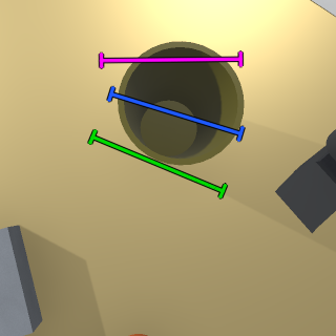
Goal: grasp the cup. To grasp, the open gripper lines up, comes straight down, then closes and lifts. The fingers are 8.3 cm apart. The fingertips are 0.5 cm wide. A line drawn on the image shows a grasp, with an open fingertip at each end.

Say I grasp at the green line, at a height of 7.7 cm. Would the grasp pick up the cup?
No.
